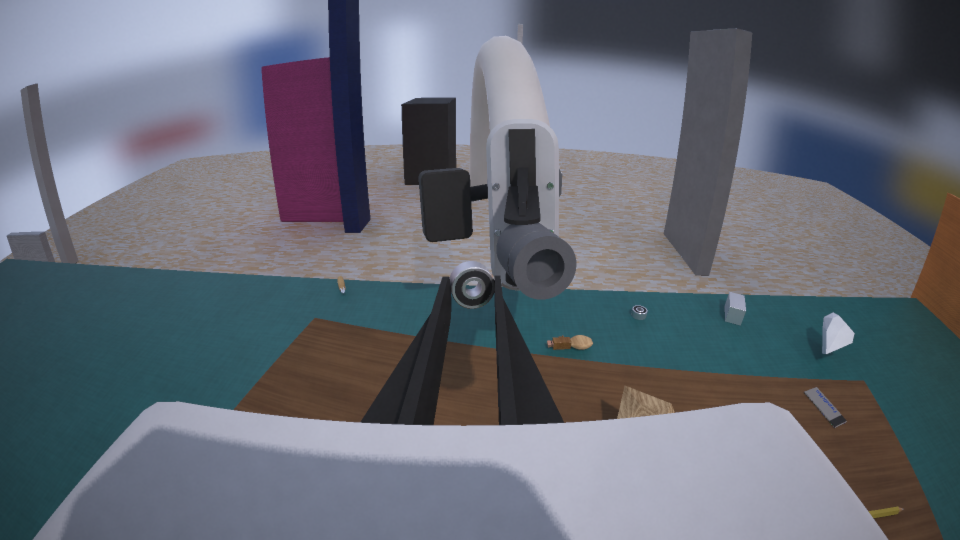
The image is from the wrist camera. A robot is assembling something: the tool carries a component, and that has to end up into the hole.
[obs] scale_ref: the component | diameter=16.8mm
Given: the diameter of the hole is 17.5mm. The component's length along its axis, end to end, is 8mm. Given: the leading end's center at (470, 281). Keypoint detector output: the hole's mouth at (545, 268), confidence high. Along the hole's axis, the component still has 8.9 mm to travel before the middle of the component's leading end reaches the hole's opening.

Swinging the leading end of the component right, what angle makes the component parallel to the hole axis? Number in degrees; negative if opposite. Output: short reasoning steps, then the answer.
Leading end at (470, 281)
10 mm back along its center line: (474, 291)
If it were straight, that would be at (474, 291)
The difference has a component of 0.0 px left
At about 2.67 px/mm, that's 0.0 / 2.67 = 0.0 mm
Its tail end leans asin(0.0 / 10) = 0° that way
So: 0
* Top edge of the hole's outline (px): (546, 249)
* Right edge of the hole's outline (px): (564, 267)
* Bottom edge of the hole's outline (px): (544, 287)
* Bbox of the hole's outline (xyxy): [526, 249, 564, 287]
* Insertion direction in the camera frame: [-0.19, -0.33, 0.93]
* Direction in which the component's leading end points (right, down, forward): [-0.19, -0.33, 0.93]
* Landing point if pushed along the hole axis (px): (466, 273)
